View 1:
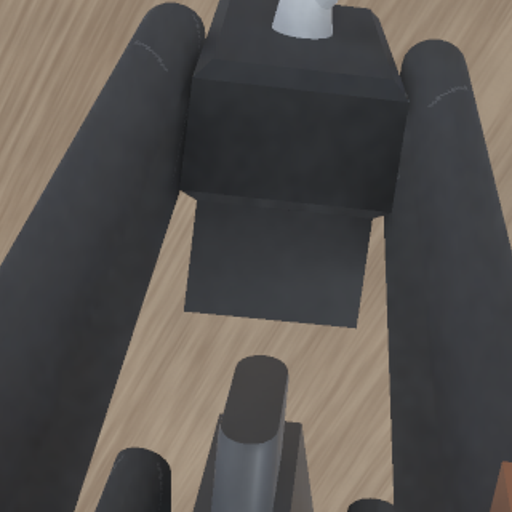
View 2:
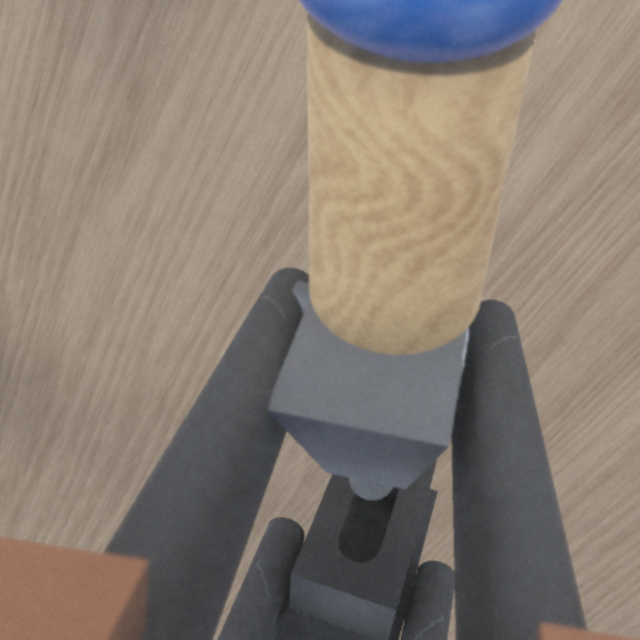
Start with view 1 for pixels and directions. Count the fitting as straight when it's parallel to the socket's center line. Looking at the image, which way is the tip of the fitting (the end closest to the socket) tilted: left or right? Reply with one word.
left
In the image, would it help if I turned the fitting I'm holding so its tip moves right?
Yes
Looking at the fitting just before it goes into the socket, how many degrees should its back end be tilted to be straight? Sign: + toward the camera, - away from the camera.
-3°
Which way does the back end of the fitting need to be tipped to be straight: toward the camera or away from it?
The back end needs to be tipped away from the camera.
